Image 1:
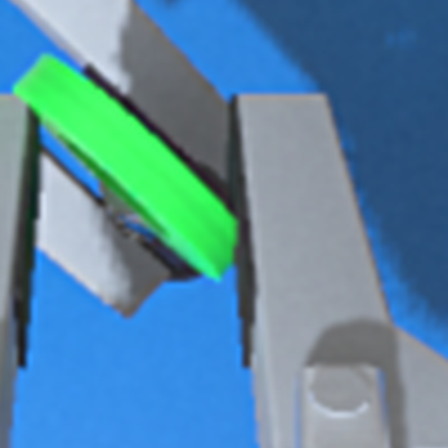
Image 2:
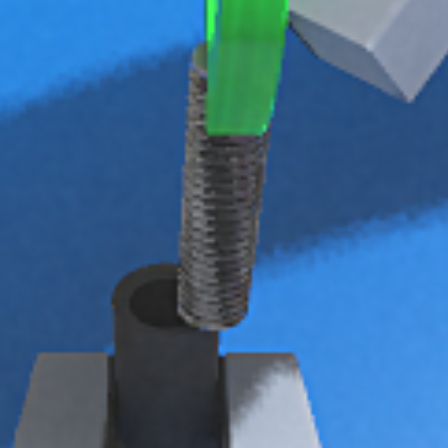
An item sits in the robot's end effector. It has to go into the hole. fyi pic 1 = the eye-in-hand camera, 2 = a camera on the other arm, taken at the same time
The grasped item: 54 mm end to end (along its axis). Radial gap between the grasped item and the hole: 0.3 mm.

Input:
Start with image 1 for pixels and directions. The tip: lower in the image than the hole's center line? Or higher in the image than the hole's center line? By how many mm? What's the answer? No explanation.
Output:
Lower, 1.0 mm
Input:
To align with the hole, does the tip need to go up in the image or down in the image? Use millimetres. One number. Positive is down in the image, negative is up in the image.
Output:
-1.0
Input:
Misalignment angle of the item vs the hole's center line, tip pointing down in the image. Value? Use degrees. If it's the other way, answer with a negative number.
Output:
-1
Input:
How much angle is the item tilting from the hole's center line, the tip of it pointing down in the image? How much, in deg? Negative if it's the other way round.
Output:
-1
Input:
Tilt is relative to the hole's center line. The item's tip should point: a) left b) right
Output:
a
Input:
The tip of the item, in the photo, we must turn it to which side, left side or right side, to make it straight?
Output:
left
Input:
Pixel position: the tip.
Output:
(139, 211)
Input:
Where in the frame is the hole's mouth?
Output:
(186, 206)
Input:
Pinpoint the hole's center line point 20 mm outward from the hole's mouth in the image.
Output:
(193, 184)
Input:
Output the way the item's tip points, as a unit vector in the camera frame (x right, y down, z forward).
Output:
[0.03, 0.10, 0.99]
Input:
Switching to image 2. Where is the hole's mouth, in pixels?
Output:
(166, 298)
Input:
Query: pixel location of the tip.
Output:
(212, 308)
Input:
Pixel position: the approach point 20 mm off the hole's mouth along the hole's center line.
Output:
(166, 147)
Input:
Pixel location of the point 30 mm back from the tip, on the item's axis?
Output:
(233, 60)
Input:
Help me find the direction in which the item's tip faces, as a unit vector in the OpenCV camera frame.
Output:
[-0.03, 0.65, 0.76]
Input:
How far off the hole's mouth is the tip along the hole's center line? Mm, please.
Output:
2.0 mm
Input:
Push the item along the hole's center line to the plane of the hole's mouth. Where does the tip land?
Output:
(212, 321)
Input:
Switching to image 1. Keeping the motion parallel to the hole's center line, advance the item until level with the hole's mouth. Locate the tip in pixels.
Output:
(139, 213)
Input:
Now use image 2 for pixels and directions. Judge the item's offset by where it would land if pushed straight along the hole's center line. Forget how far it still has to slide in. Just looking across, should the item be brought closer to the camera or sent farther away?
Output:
farther away
